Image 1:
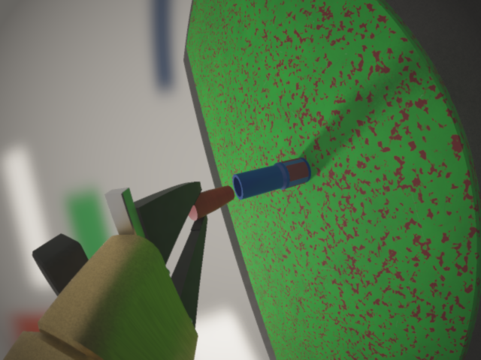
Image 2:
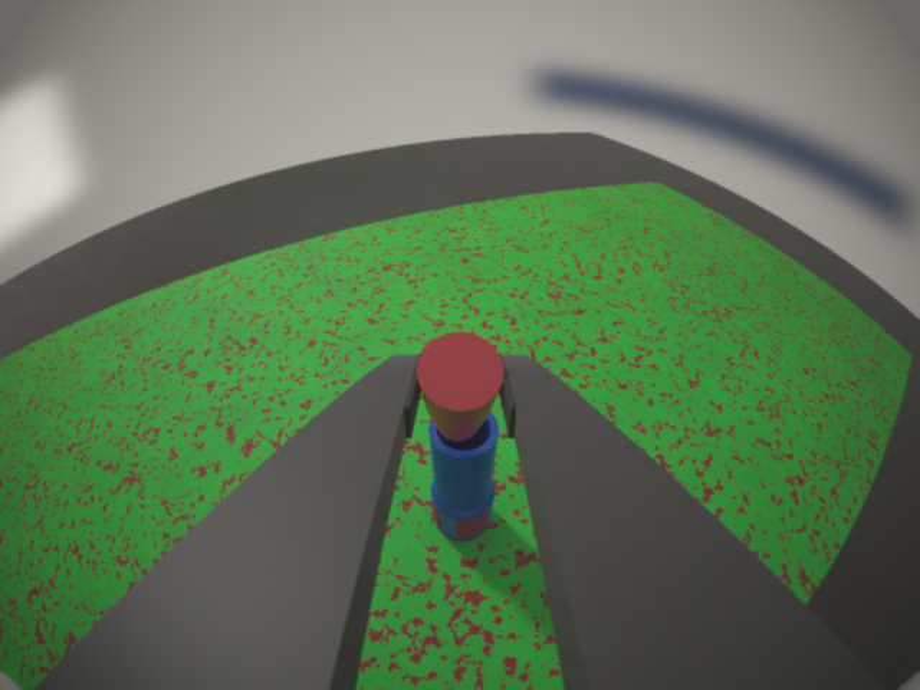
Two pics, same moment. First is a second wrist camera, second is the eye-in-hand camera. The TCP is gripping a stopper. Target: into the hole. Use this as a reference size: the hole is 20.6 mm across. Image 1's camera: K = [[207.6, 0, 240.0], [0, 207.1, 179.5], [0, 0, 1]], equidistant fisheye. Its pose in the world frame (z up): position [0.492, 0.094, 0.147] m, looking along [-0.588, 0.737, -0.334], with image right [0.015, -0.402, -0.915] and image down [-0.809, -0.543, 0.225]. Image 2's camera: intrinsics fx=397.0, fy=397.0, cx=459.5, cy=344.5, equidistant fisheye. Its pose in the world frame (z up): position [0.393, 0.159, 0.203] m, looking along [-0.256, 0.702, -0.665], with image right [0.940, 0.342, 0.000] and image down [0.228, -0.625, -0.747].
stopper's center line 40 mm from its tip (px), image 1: (194, 207)
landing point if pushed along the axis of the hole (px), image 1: (239, 190)
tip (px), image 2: (457, 420)
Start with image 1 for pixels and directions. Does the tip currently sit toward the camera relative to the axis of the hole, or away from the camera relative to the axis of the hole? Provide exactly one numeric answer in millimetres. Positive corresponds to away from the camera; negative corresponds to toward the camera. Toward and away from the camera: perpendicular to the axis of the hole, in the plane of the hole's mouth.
-3
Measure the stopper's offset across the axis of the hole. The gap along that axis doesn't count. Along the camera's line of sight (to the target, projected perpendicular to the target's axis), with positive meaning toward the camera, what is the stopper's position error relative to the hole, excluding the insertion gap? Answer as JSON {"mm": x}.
{"mm": 3}
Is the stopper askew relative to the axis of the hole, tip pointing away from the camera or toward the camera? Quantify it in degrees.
away, 21°
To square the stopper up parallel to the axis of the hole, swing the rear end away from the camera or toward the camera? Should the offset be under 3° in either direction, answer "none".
away
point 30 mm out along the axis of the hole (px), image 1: (208, 194)
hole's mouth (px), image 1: (237, 187)
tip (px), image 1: (229, 192)
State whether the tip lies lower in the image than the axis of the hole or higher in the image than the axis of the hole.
lower
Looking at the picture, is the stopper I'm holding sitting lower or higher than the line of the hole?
lower
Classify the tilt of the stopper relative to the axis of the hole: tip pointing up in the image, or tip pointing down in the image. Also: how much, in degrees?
up, 6°
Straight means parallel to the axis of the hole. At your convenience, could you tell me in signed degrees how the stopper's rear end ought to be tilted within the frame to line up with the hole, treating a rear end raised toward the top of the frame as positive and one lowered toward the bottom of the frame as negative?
+6°
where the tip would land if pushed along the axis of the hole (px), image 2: (457, 437)
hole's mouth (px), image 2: (463, 428)
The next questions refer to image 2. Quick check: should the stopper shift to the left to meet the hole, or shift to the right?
It should shift to the right.
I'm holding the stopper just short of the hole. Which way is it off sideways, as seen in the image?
Left.
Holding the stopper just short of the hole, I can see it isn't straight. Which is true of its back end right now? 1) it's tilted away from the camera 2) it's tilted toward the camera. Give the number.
2
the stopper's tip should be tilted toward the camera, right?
yes
